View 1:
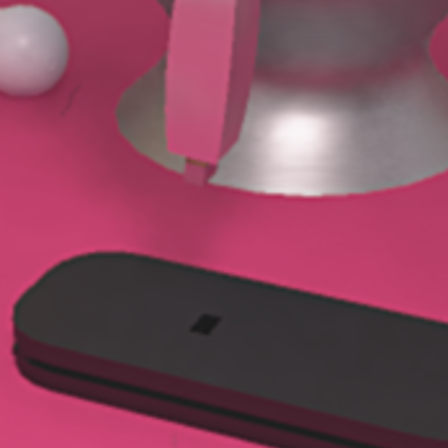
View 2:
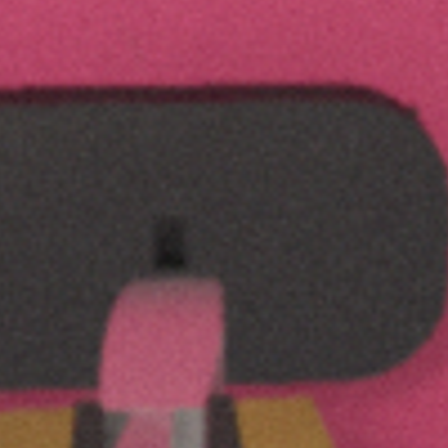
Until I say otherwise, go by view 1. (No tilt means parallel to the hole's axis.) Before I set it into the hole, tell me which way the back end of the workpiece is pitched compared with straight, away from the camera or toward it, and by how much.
Toward the camera by 2°
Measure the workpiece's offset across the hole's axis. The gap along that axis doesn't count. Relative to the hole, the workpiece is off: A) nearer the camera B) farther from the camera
A
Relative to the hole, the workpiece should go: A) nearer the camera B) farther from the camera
B
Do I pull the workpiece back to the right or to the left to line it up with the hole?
right
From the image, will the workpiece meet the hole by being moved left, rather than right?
No
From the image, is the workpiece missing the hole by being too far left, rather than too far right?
Yes
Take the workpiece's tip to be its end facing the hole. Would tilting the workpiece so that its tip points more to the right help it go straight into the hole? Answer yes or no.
yes
